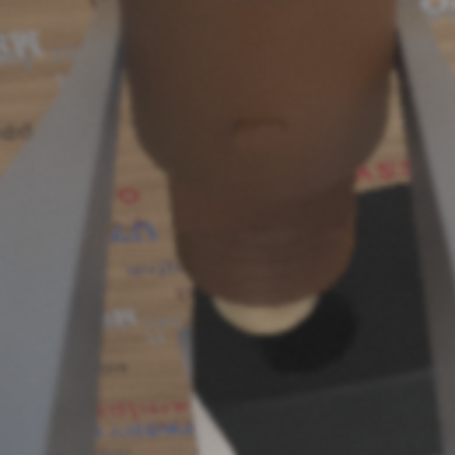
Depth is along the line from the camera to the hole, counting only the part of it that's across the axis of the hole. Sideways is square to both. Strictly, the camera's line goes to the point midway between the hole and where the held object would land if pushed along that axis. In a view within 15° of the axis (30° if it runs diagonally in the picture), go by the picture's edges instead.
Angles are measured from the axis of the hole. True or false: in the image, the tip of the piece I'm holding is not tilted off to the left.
False
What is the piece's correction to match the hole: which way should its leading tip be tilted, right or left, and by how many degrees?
Right, 15 degrees
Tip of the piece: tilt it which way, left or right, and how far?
15° to the right
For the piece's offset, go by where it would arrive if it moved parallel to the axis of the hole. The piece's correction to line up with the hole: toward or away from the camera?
Toward
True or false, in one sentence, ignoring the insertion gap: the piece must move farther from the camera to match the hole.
False, it must not move farther from the camera.
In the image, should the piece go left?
No
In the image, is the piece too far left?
Yes
